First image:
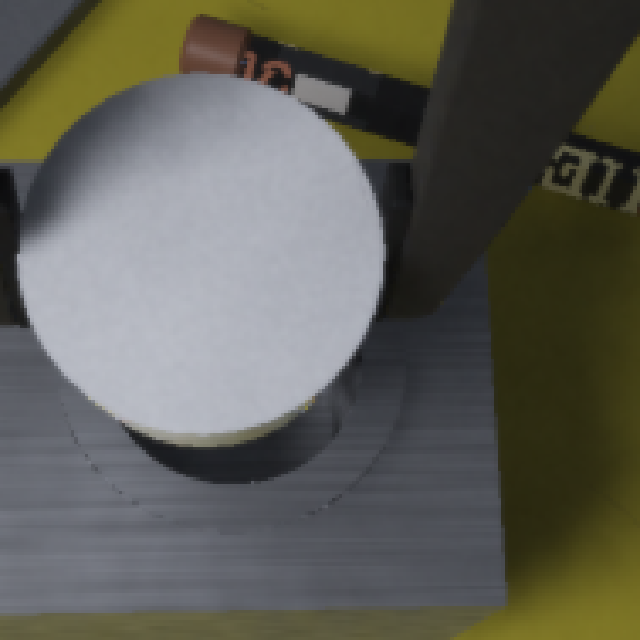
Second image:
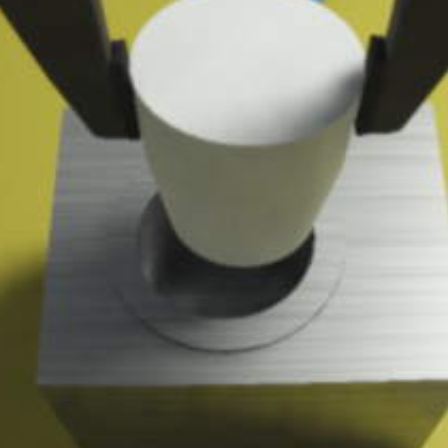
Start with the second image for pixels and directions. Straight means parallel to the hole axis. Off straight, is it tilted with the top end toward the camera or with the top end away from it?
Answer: Top away
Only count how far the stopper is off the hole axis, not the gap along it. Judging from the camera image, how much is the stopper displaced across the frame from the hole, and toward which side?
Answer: 2.9 mm toward the right
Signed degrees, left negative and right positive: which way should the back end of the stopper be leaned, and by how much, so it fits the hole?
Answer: -2°
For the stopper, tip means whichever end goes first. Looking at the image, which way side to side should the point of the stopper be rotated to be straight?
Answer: Right
